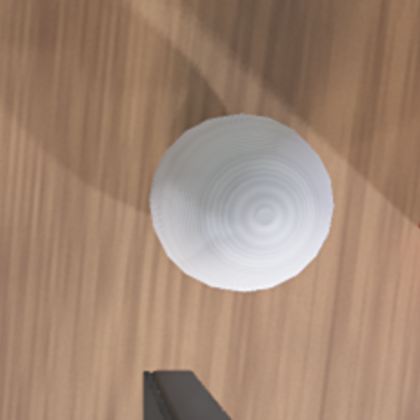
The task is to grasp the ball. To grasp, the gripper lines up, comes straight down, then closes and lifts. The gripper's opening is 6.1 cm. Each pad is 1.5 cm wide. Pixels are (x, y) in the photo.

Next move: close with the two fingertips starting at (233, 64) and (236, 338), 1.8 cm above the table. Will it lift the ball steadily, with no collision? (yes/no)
yes
